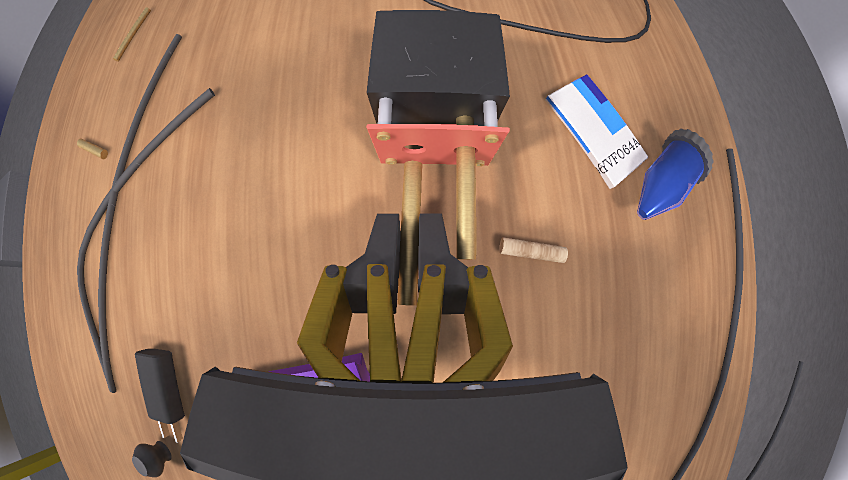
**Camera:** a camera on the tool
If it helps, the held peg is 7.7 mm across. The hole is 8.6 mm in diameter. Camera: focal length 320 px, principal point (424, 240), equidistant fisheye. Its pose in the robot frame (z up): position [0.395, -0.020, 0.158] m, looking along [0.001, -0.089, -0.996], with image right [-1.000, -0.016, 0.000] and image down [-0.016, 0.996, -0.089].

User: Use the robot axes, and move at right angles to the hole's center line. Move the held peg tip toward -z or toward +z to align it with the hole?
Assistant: +z
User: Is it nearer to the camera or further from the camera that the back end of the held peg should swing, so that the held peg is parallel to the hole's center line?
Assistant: further
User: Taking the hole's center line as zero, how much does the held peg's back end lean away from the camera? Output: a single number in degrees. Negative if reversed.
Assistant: -3.5
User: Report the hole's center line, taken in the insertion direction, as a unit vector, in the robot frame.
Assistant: [0.00, -1.00, 0.00]
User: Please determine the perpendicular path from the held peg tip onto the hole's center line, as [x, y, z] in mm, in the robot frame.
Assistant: [-0.4, 0.0, 7.2]
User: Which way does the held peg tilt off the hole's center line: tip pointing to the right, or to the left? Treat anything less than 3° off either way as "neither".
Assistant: neither
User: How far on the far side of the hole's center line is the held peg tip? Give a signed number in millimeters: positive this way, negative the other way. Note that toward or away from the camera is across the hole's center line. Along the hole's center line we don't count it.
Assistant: 7.2
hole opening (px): (413, 149)
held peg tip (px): (413, 164)
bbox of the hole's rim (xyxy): [403, 145, 424, 153]
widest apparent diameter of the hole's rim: 21 px
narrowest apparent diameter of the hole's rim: 7 px
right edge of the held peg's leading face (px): (422, 164)
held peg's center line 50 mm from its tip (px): (408, 282)
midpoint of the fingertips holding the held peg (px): (409, 229)
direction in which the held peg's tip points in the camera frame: [0.04, -0.99, 0.15]
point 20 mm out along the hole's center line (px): (412, 196)
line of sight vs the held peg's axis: 67.9°
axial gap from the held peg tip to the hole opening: 4.1 mm
